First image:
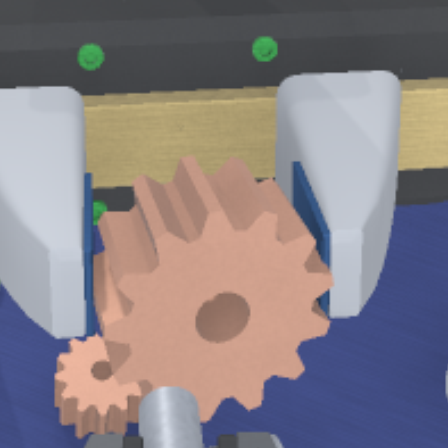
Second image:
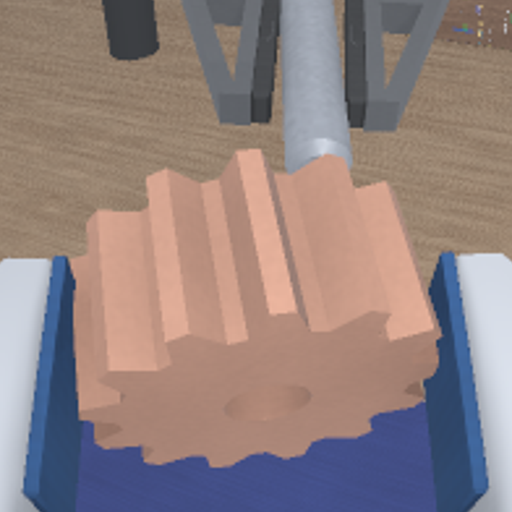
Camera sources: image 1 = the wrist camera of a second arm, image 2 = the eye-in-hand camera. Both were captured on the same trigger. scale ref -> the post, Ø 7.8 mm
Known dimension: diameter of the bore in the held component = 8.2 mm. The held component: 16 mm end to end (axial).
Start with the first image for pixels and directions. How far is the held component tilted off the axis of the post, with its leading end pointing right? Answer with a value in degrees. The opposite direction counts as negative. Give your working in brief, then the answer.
Leading end at (222, 317)
10 mm back along its center line: (204, 276)
If it were straight, that would be at (214, 271)
The difference has a component of 11.4 px left
At about 6.51 px/mm, that's 11.4 / 6.51 = 1.8 mm
Its tail end leans asin(1.8 / 10) = 10° that way, so its leading end points right
So: 10

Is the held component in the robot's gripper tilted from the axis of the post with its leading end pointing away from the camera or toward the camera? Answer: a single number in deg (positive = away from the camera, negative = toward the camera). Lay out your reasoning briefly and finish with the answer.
Leading end at (222, 317)
10 mm back along its center line: (204, 276)
If it were straight, that would be at (214, 271)
The difference has a component of 3.3 px away from the camera
At about 5.35 px/mm, that's 3.3 / 5.35 = 0.6 mm
Its tail end leans asin(0.6 / 10) = 3° that way, so its leading end points toward the camera
So: -3

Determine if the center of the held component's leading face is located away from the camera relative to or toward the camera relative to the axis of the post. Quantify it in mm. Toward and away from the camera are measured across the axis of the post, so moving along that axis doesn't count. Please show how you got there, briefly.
The first image: leading end at (222, 317), post at (167, 401)
The second image: leading end at (240, 259), post at (319, 171)
Let g be the gap along the axis, d the offset away from the first image's camera, and s the offset to the right in the first image
s ≈ 8.9 mm
In the first image it looks 9.9 mm out along the axis: 0.72 g - 0.7 d + 0.03 s = 9.9
In the second image it looks 8.4 mm out along the axis: 0.73 g + 0.67 d - 0.14 s = 8.4
Solving: g = 13.3 mm, d = -0.1 mm
So: 0.1 mm toward
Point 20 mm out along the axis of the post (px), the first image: (158, 295)
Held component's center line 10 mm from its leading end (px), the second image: (256, 345)
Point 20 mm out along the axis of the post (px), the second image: (329, 318)
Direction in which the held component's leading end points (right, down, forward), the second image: [-0.16, -0.73, 0.66]
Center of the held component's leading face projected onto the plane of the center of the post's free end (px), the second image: (241, 165)
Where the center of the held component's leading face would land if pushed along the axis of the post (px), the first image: (234, 390)

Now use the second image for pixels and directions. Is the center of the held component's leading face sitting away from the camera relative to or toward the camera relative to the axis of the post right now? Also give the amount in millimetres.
1.4 mm toward
